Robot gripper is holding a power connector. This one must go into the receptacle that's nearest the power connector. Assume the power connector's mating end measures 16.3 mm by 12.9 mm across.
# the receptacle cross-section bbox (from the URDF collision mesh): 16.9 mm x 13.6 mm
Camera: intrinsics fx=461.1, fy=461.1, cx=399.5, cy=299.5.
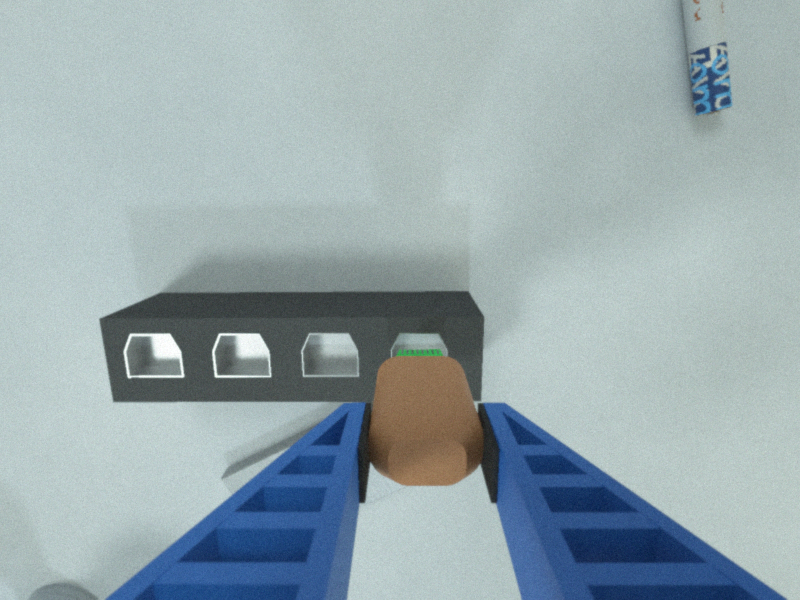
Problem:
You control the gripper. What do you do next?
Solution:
It's lined up and straight, so slide it straight in.
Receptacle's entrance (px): (419, 354)
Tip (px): (419, 370)
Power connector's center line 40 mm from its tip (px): (426, 447)
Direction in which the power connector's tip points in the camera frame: [0.01, -0.24, 0.97]
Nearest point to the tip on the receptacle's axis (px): (420, 370)
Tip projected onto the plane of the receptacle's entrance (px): (418, 355)
